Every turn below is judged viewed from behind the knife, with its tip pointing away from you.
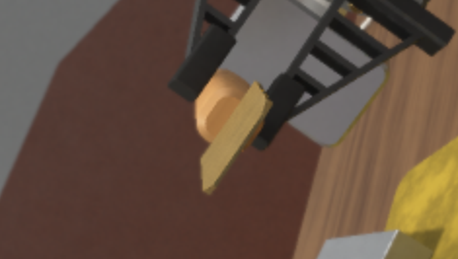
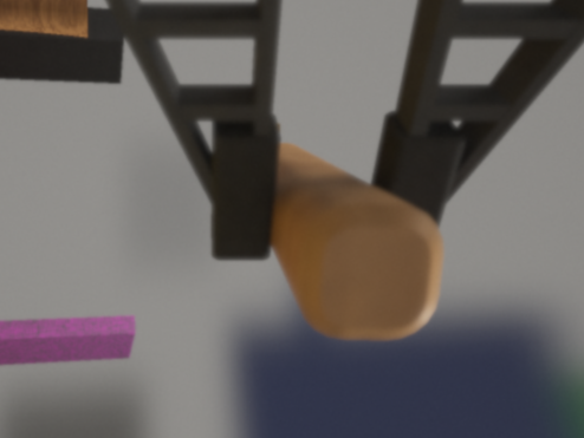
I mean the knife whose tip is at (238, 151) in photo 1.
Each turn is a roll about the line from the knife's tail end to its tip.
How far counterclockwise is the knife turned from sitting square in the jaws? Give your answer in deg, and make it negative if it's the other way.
-1
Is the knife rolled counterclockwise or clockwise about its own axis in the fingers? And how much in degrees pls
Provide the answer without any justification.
clockwise, 1 degree
